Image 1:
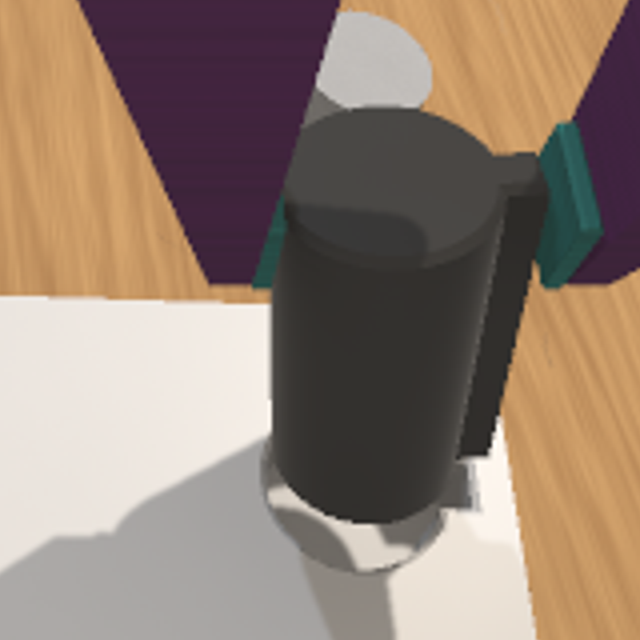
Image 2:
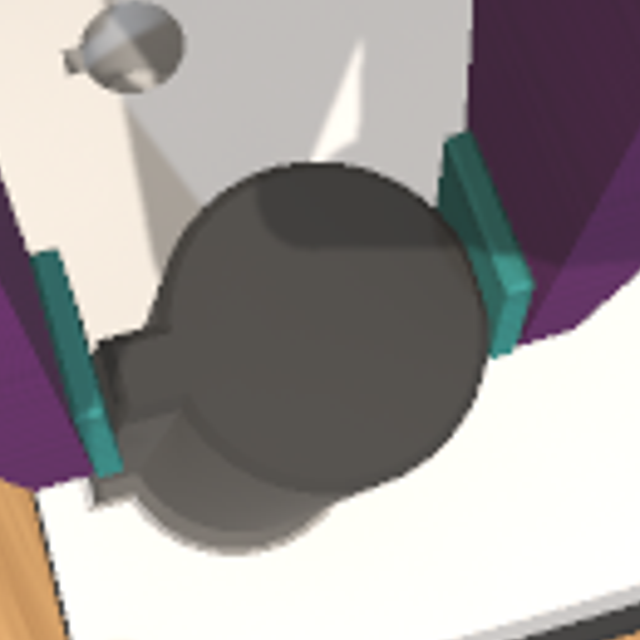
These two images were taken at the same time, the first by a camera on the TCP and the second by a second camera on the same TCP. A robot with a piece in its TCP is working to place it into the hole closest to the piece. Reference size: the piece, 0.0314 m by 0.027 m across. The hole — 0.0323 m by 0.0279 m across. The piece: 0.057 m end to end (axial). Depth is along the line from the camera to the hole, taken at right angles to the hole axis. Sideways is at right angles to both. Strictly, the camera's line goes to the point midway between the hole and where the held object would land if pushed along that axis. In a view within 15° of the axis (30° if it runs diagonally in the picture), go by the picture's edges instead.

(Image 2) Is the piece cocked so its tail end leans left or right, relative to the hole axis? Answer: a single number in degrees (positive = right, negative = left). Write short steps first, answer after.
Tip at x=239, y=413
50 mm back along its center line: x=313, y=337
If it were straight, that would be at x=222, y=251
The difference has a component of 80.5 px right
At about 12.01 px/mm, that's 80.5 / 12.01 = 6.7 mm
Its tail end leans asin(6.7 / 50) = 8° that way, so its tip points left
Answer: 8
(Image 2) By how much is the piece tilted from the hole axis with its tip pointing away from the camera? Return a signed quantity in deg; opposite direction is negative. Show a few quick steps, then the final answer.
Tip at x=239, y=413
50 mm back along its center line: x=313, y=337
If it were straight, that would be at x=222, y=251
The difference has a component of 90.8 px toward the camera
At about 11.3 px/mm, that's 90.8 / 11.3 = 8.0 mm
Its tail end leans asin(8.0 / 50) = 9° that way, so its tip points away from the camera
Answer: 9
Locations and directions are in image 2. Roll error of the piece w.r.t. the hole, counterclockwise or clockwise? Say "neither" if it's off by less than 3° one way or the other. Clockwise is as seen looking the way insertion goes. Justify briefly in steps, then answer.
Across its tip, its midline runs from x=208, y=310 to x=270, y=518
Matched to the hole, that would run from x=212, y=309 to x=266, y=519
So it's rolled about 2° counterclockwise
Answer: neither
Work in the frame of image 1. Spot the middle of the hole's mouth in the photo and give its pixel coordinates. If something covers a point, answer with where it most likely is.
x=354, y=478
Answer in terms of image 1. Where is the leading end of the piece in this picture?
x=361, y=446
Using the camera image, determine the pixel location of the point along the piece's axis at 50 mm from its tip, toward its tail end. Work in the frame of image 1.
x=382, y=216
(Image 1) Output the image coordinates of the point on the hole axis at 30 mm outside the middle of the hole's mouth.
x=392, y=398
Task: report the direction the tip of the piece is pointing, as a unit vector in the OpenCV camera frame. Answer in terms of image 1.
[0.10, 0.70, 0.70]
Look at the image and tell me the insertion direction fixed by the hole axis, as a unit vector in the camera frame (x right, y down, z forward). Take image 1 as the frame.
[0.00, 0.56, 0.83]
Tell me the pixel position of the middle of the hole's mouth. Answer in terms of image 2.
x=234, y=432
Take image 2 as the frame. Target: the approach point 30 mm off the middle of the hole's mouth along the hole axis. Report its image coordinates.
x=225, y=355
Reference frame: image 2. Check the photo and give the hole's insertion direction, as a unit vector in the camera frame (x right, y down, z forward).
[-0.03, 0.34, 0.94]
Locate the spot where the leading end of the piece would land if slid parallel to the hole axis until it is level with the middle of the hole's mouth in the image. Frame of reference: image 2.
x=241, y=438
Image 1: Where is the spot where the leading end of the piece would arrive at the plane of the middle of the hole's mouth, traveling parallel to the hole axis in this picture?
x=349, y=473
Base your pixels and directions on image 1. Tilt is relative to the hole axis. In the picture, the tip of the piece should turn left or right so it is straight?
left
